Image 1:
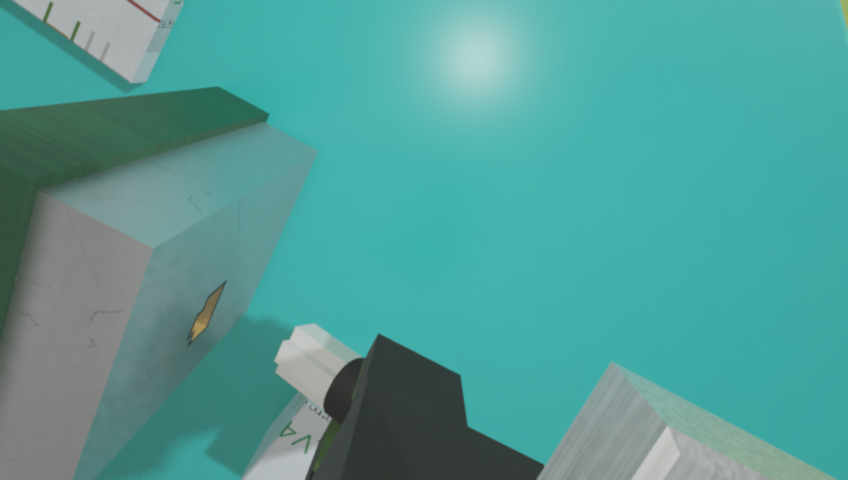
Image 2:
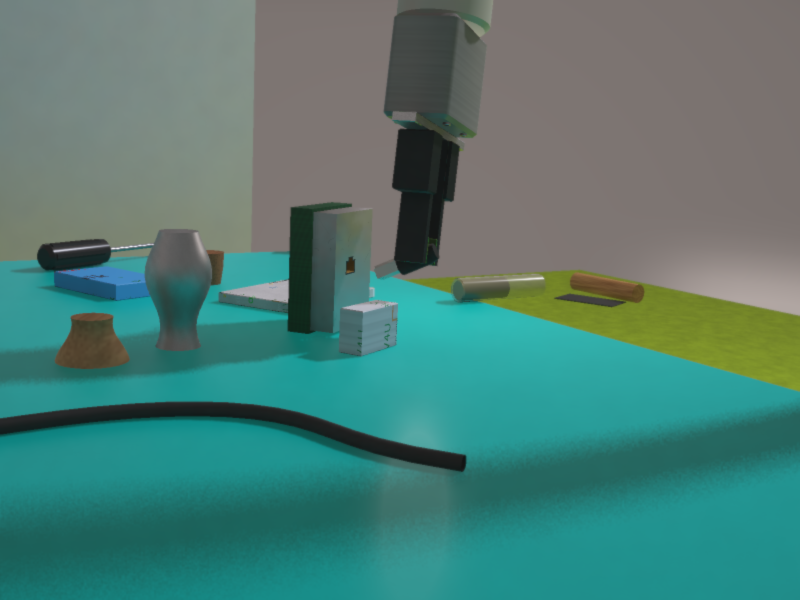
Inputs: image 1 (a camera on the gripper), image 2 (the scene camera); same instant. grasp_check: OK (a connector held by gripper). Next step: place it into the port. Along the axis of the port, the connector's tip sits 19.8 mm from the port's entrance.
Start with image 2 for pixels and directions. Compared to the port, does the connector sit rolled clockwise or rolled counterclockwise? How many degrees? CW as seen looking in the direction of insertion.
11° clockwise
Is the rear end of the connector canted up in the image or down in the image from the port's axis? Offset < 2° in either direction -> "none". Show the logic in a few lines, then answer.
Tip at (378, 274)
30 mm back along its center line: (420, 257)
If it were straight, that would be at (422, 279)
The difference has a component of 21.8 px up in the image
At about 1.6 px/mm, that's 21.8 / 1.6 = 13.6 mm
Its rear end leans asin(13.6 / 30) = 27° that way, so its tip points down in the image
Final answer: Up
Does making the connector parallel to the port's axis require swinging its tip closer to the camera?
No
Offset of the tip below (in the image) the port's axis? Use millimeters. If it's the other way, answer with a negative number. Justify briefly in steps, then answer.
Tip at (378, 274), port at (350, 266)
Gap along the axis ≈ 19.8 mm
Pushed straight in, it lands at (350, 271)
Its miss has a component of 4.8 px down in the image
Scale that way ≈ 1.55 px/mm
Offset = 4.8 / 1.55 = 3.1 mm
Final answer: 3.1
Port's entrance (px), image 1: (207, 313)
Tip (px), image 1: (294, 346)
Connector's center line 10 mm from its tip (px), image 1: (327, 371)
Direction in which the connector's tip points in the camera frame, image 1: [-0.80, -0.45, 0.39]
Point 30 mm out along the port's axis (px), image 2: (393, 271)
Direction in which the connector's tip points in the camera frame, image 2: [-0.89, 0.36, 0.27]
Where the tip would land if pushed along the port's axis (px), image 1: (214, 306)
